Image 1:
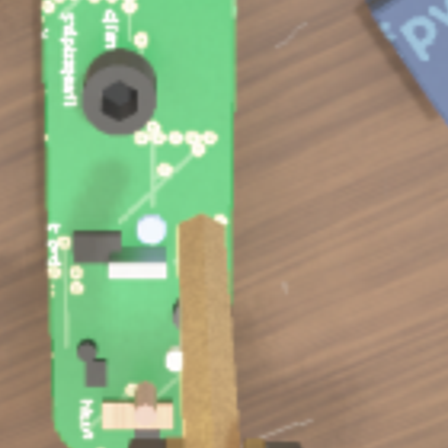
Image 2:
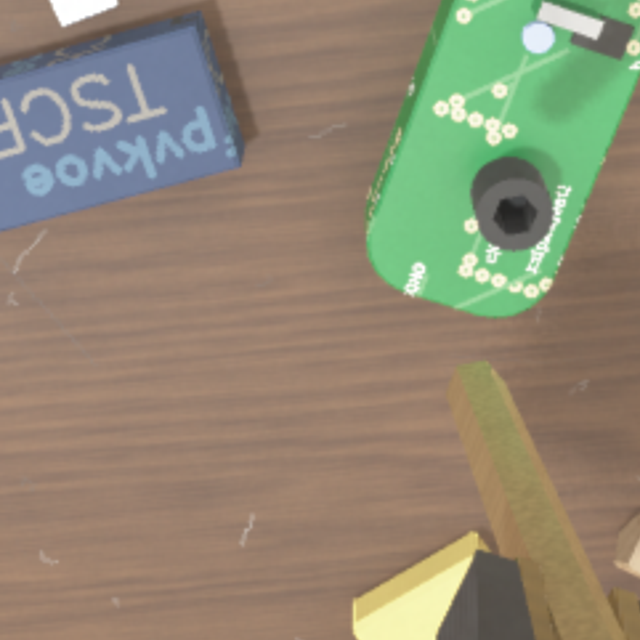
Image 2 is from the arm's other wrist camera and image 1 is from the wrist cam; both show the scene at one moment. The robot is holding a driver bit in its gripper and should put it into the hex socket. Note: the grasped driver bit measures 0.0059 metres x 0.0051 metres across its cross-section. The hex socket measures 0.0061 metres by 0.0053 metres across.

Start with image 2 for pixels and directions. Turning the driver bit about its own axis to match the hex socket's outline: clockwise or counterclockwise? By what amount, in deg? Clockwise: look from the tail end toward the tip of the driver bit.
1° counterclockwise

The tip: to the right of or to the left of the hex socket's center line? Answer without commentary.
Left

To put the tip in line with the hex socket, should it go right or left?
Right

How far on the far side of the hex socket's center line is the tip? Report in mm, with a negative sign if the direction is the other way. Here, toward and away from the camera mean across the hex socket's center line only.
-5

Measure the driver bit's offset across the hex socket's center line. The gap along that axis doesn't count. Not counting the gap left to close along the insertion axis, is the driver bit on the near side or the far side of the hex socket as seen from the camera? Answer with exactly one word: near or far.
near

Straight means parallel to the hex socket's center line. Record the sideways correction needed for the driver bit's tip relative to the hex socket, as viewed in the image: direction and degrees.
Right, 5°

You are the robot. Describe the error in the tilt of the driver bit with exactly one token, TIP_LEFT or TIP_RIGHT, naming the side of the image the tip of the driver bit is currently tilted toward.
TIP_LEFT

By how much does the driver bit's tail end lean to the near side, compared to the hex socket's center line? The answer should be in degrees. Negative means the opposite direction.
9

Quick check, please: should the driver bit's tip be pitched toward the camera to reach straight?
Yes
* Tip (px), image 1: (201, 233)
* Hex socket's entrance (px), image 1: (119, 101)
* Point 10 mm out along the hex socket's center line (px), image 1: (117, 125)
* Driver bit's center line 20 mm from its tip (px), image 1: (206, 344)
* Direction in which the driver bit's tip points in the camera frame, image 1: [0.00, -0.50, 0.87]
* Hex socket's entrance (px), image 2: (515, 215)
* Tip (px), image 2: (474, 386)
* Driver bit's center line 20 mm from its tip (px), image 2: (510, 475)
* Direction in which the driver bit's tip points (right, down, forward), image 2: [-0.07, -0.10, 0.99]
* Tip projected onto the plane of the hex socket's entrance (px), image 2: (440, 196)
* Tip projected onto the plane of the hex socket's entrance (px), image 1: (193, 96)
